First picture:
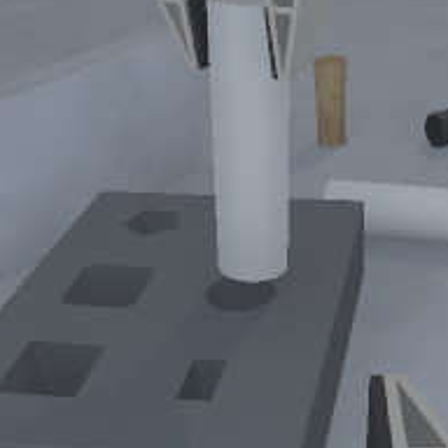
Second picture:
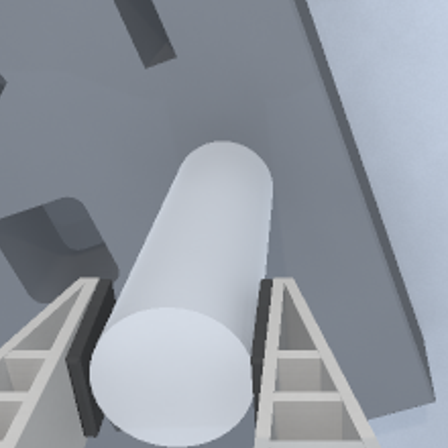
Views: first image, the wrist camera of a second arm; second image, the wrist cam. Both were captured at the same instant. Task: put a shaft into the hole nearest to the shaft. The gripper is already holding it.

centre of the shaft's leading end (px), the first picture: [253, 265]
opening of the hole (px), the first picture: [240, 292]
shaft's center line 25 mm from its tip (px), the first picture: [251, 194]
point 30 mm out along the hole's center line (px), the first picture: [231, 210]
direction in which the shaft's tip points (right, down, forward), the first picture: [-0.03, 0.83, 0.56]
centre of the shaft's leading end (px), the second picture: [224, 188]
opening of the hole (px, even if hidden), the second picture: [221, 198]
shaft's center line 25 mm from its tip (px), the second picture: [214, 227]
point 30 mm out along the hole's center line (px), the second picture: [205, 255]
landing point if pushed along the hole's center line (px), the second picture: [228, 175]
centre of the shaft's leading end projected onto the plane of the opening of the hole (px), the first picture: [255, 285]
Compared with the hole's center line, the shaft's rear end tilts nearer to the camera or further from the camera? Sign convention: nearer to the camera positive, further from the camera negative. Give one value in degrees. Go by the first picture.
-2
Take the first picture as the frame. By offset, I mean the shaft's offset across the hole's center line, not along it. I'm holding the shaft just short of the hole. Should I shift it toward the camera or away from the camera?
I should shift it toward the camera.
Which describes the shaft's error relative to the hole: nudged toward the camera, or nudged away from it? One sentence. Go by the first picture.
It's nudged away from the camera.
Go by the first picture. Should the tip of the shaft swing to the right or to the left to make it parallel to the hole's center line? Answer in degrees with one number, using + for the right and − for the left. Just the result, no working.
+4
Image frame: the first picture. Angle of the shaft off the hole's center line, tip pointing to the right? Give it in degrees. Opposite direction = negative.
-4
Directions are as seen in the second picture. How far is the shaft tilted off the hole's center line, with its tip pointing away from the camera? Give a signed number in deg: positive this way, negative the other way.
+5
